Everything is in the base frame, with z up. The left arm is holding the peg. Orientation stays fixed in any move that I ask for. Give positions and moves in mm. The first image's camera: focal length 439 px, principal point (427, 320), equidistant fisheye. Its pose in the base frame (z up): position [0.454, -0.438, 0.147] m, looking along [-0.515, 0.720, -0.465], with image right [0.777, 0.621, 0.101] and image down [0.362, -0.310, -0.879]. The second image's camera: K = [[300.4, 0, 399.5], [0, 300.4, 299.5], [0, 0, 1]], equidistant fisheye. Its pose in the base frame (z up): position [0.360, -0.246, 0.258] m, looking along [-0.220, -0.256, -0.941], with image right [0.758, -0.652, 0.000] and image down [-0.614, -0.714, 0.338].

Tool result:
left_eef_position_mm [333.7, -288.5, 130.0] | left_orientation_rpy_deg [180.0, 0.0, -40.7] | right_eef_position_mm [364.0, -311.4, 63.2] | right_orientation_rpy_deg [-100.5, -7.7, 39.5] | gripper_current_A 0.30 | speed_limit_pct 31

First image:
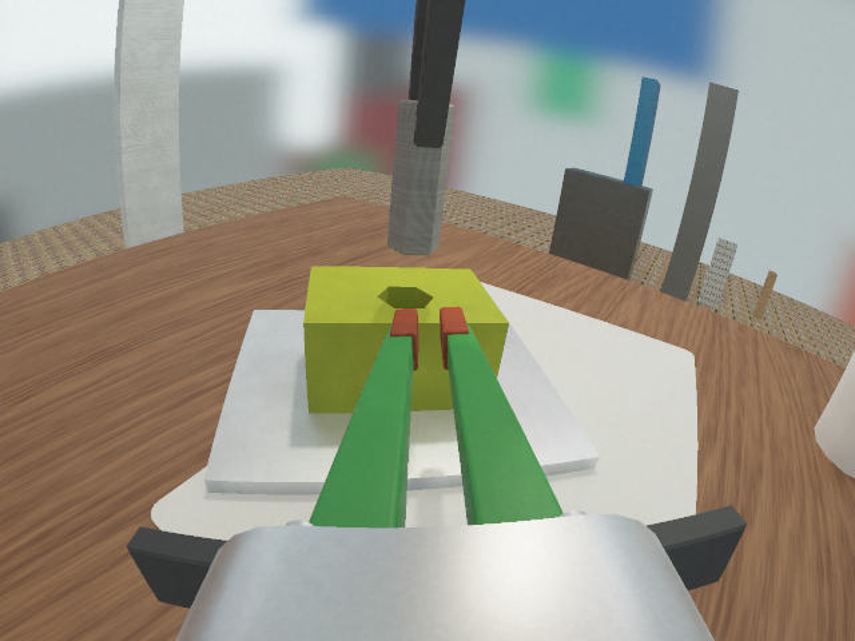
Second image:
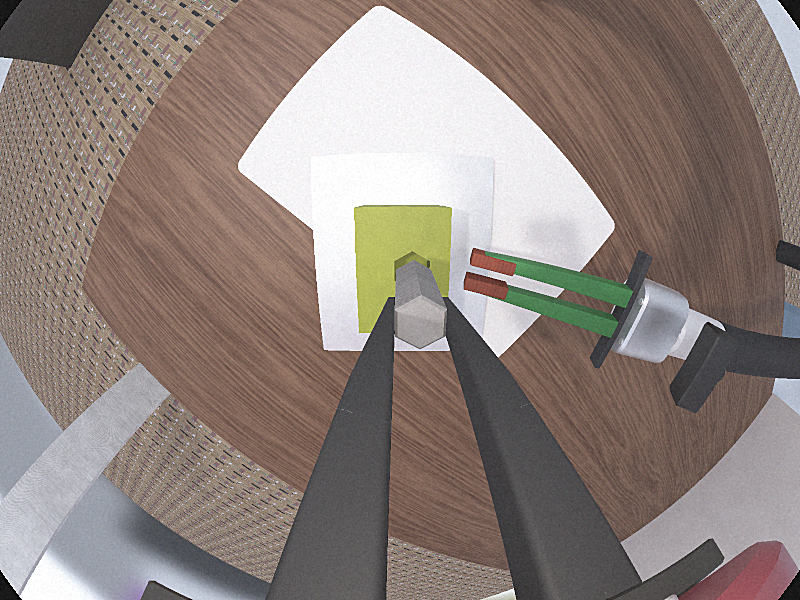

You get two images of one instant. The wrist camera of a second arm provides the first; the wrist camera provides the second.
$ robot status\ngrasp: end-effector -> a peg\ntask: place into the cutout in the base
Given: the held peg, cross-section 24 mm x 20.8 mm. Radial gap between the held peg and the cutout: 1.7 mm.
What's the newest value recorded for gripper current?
0.30 A
